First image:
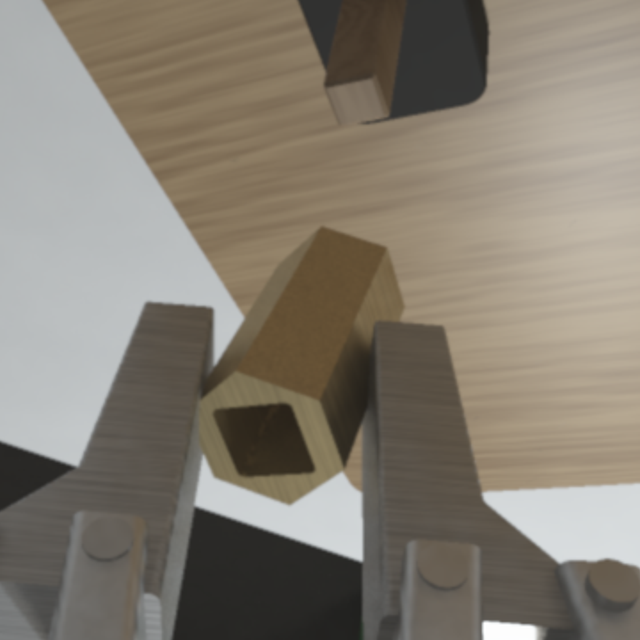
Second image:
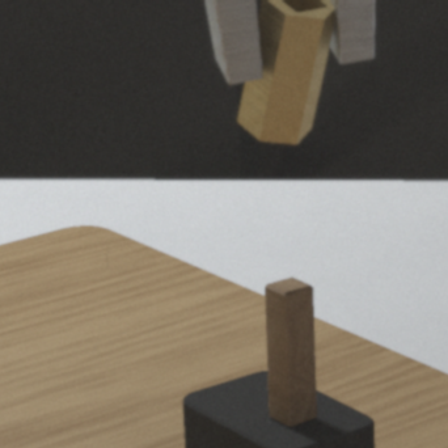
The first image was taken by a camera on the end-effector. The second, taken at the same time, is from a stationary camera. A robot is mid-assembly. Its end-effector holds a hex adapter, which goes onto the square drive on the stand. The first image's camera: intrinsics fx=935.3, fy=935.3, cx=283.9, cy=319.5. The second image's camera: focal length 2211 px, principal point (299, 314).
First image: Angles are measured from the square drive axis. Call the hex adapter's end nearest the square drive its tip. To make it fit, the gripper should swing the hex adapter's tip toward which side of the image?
Left
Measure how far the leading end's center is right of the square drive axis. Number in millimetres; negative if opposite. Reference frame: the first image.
2.8
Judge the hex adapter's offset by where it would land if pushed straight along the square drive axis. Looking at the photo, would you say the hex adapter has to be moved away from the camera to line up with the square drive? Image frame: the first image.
Yes
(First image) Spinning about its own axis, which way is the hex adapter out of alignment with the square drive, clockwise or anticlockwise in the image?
It's out anticlockwise.
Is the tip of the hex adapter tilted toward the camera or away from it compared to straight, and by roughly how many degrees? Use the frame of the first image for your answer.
Away from the camera, 16°
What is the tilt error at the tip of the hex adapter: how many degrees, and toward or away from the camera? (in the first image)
16° away from the camera
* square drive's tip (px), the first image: (356, 102)
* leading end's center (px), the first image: (341, 284)
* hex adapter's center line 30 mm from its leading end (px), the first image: (279, 410)
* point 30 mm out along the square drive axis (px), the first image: (333, 223)
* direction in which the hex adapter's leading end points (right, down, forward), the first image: [0.29, -0.52, 0.80]
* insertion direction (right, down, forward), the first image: [0.16, -0.76, 0.63]
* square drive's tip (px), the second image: (288, 284)
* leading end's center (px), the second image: (274, 125)
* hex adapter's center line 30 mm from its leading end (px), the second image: (296, 21)
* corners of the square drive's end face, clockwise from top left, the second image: (267, 283), (292, 276), (310, 284), (285, 292)
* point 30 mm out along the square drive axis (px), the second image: (285, 173)
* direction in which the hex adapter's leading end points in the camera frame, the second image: [-0.19, 0.80, 0.57]
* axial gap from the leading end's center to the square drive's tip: 43.4 mm
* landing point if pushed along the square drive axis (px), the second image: (279, 287)
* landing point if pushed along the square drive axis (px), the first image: (373, 97)
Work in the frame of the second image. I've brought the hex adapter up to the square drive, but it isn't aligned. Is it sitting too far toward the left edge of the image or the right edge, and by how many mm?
The left edge, 2.4 mm
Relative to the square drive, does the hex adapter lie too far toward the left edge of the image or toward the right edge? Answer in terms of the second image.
It lies too far toward the left edge.
